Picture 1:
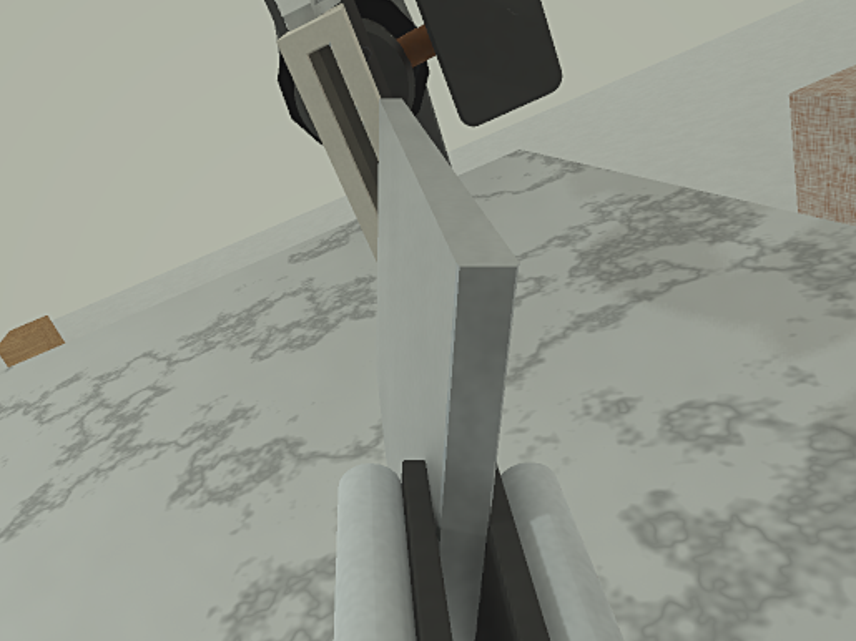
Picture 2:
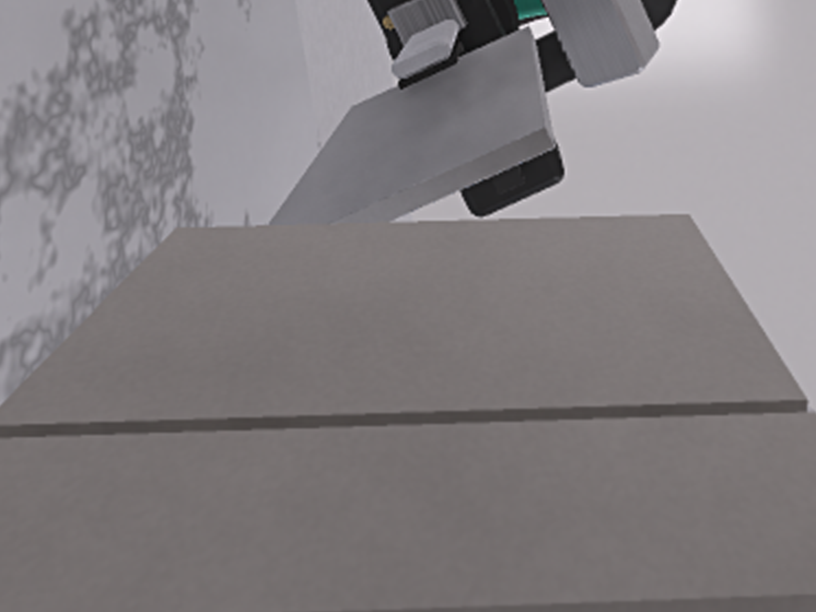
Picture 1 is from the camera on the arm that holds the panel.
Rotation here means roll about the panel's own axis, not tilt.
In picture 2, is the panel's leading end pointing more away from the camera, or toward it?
Toward

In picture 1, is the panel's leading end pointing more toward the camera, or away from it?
Away
